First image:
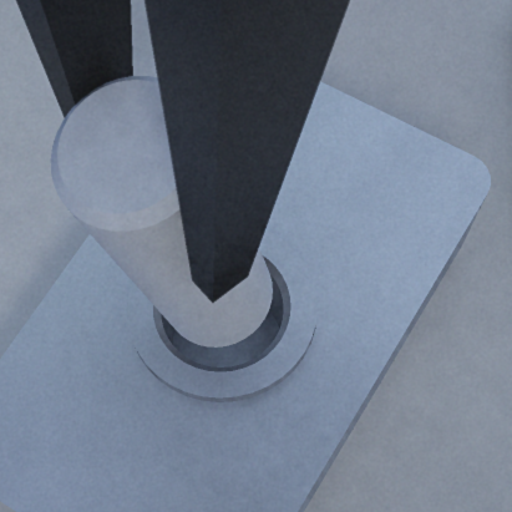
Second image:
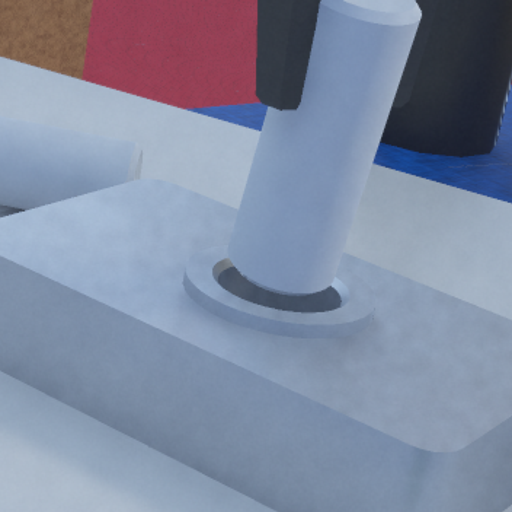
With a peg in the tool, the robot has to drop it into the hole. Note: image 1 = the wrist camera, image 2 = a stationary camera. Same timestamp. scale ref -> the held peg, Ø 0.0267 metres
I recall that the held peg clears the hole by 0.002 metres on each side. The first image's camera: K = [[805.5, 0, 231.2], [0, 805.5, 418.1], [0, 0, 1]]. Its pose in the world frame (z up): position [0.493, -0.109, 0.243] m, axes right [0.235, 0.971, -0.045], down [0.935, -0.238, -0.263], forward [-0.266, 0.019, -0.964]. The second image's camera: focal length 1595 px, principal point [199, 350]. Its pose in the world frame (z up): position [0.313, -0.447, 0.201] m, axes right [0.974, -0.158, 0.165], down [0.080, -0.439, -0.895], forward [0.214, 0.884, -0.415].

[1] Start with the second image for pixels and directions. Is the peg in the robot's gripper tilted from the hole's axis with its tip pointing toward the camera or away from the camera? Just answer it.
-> Away
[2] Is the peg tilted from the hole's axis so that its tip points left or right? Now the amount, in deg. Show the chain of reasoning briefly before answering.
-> Tip at [279, 269]
50 mm back along its center line: [336, 82]
If it were straight, that would be at [319, 68]
The difference has a component of 19.5 px right
At about 4.42 px/mm, that's 19.5 / 4.42 = 4.4 mm
Its back end leans asin(4.4 / 50) = 5° that way, so its tip points left
Answer: Left, 5 deg
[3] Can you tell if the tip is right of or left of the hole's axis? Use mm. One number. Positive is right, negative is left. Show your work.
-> Tip at [279, 269], hole at [281, 282]
Gap along the axis ≈ 3.4 mm
Pushed straight in, it lands at [276, 282]
Its miss has a component of 4.7 px left
Scale that way ≈ 4.13 px/mm
Offset = 4.7 / 4.13 = 1.1 mm
Answer: -1.1
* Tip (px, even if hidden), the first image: [219, 296]
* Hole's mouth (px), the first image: [221, 306]
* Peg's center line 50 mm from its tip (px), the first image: [164, 207]
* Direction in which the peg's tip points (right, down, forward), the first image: [0.19, 0.18, 0.97]
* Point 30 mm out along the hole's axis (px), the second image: [304, 165]
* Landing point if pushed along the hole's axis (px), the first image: [220, 302]
